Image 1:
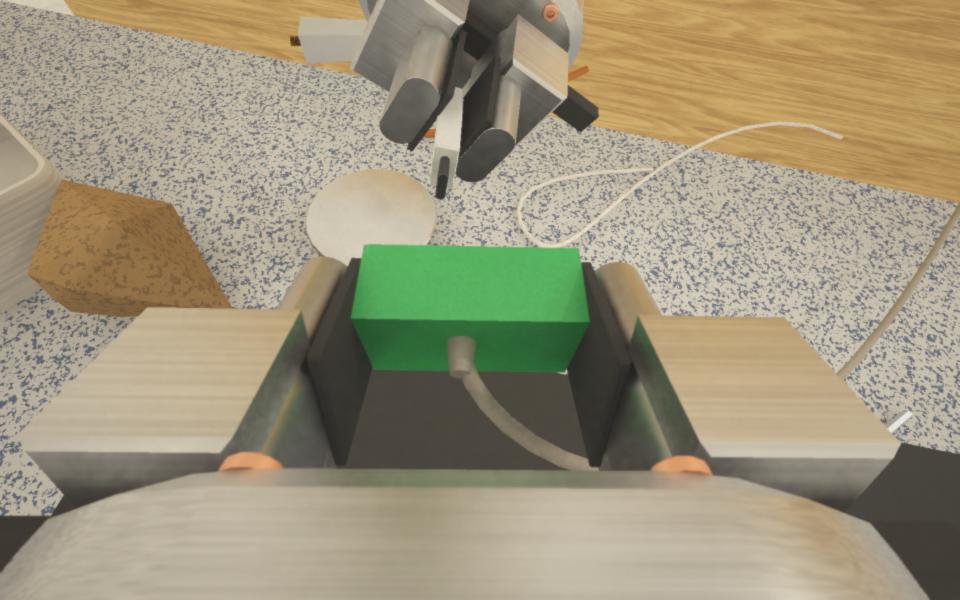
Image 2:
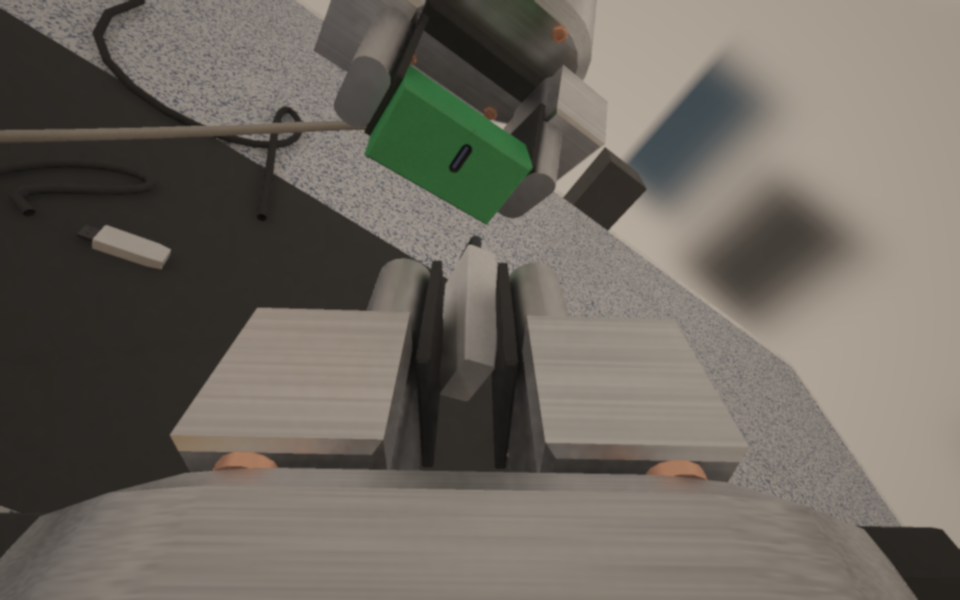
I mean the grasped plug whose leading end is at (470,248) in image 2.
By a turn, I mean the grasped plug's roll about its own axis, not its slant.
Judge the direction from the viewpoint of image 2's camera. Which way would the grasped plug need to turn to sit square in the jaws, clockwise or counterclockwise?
counterclockwise
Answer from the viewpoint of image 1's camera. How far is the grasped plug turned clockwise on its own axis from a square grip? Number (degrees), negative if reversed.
-23
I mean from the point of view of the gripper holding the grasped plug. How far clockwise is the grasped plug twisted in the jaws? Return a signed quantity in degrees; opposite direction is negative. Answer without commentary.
23
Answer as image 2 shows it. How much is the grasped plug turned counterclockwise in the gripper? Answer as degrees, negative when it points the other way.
-23
